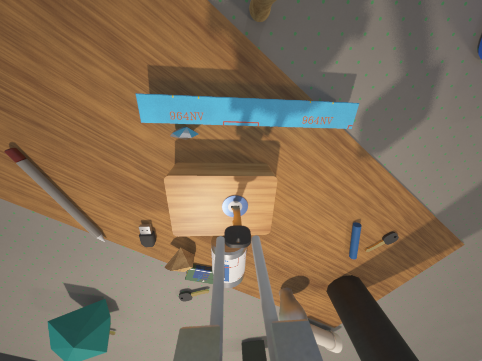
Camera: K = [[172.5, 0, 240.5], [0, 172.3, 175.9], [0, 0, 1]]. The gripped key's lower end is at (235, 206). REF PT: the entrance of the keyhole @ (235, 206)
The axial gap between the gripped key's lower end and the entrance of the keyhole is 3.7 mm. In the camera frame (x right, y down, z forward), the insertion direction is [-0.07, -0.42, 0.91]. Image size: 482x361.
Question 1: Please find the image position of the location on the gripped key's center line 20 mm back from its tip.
(236, 220)
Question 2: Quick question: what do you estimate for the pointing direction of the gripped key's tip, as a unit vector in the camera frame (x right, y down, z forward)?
[-0.07, -0.42, 0.91]
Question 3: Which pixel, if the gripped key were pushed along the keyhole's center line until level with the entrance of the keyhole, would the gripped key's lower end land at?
(235, 204)
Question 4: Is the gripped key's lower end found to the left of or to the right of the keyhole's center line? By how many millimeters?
0.4 mm right
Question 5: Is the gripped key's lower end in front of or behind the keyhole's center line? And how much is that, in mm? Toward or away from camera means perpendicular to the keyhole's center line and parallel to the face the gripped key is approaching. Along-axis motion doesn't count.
3.0 mm in front
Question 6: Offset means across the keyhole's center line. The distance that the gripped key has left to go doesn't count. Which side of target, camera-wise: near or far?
Near.
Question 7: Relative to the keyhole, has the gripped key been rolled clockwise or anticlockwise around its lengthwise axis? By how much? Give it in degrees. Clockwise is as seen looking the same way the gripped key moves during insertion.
Can't tell exactly from this view: somewhere between 11° clockwise and 26° anticlockwise. I'd look again from closer, or from another side.
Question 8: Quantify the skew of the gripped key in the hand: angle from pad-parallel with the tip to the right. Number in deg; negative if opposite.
0
